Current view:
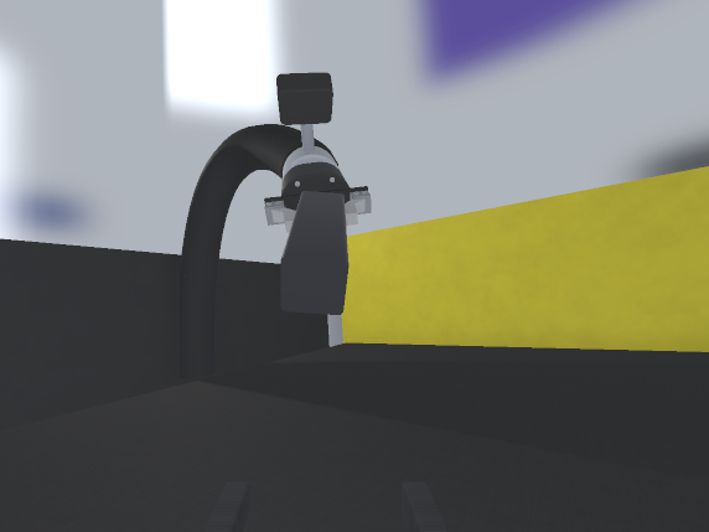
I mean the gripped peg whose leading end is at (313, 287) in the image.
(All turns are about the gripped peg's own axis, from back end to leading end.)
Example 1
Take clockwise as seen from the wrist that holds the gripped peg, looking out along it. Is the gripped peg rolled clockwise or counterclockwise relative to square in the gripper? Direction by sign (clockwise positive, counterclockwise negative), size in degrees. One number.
-9
